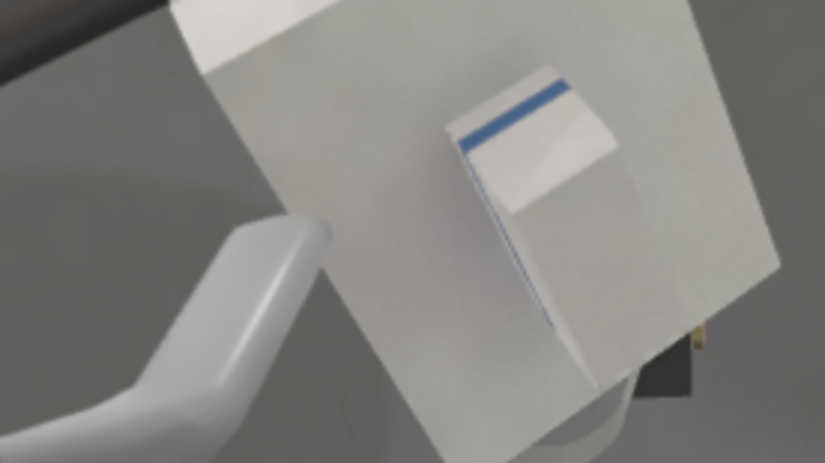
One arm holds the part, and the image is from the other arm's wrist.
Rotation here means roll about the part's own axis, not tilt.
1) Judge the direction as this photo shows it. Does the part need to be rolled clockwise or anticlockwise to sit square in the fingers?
Clockwise

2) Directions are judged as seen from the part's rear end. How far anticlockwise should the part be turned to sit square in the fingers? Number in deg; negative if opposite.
19

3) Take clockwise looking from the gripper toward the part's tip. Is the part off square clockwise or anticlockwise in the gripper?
Clockwise

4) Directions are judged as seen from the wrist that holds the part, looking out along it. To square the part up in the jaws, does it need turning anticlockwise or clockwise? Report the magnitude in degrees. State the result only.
Anticlockwise, 19°
